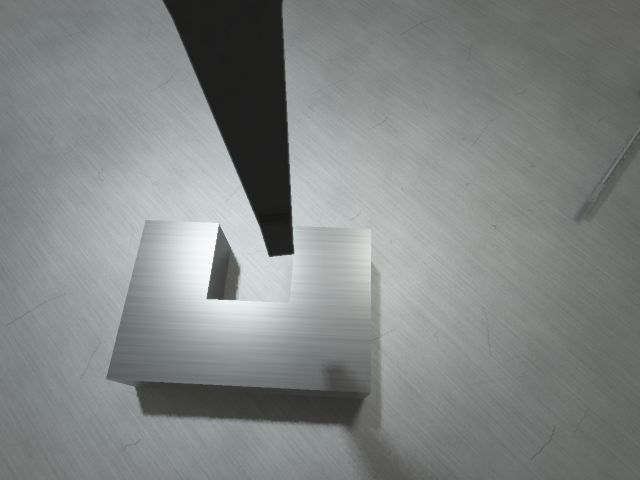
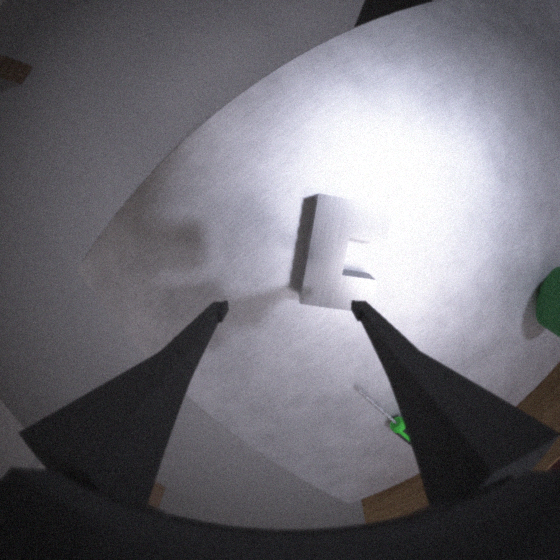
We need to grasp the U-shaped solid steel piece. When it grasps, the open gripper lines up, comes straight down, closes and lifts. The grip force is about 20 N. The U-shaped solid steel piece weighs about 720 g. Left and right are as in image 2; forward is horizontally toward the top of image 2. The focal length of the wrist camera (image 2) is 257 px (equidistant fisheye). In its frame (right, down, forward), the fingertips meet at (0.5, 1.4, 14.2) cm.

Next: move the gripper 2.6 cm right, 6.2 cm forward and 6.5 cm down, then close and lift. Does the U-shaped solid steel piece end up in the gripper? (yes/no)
no

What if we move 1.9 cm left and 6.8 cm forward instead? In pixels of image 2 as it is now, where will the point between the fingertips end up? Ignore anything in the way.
(253, 178)

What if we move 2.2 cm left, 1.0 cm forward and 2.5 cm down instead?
(255, 275)

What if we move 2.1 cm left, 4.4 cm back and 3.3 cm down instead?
(260, 342)
